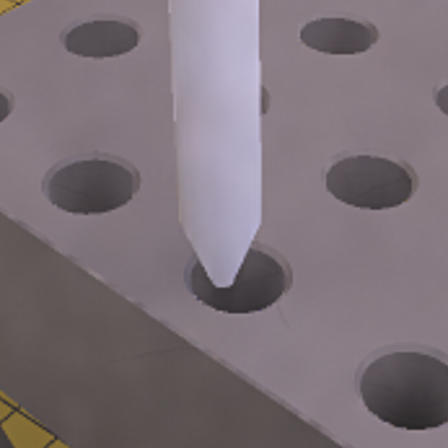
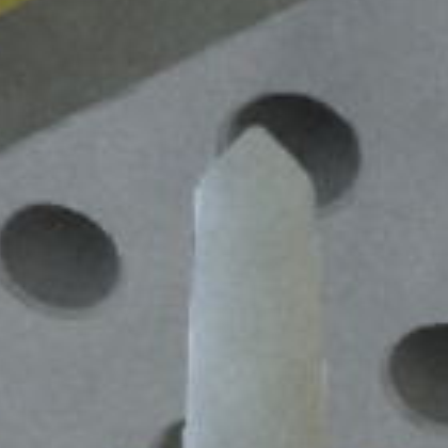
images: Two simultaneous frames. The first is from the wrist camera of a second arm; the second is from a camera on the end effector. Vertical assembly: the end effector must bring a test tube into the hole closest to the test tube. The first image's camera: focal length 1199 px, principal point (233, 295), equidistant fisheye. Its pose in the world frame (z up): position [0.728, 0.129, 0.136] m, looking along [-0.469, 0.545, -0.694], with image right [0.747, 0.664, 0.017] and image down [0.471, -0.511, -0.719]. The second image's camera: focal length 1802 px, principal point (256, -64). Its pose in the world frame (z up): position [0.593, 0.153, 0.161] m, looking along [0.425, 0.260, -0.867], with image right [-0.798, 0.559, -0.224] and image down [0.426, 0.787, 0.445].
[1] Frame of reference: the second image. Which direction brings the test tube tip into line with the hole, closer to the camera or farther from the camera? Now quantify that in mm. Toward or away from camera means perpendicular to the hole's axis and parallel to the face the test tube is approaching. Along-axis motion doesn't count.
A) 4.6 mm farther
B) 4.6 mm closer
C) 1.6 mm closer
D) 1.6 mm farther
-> D
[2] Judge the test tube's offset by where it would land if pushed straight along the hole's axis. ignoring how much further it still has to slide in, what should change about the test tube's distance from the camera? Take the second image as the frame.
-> make it farther
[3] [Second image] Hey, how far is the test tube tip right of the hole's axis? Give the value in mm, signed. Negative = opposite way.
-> -3.2
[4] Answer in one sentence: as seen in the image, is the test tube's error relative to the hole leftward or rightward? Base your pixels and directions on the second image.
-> Its error is leftward.
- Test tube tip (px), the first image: (222, 282)
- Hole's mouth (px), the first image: (238, 274)
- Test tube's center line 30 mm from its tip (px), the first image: (214, 32)
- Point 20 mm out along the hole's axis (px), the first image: (241, 137)
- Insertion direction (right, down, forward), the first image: [-0.02, 0.72, 0.69]
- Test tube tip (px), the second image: (255, 138)
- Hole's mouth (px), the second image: (291, 156)
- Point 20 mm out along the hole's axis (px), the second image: (234, 308)
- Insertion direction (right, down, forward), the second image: [0.22, -0.45, 0.87]
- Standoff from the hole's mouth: 1.7 mm
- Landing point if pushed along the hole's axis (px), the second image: (260, 127)
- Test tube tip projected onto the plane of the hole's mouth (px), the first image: (222, 292)
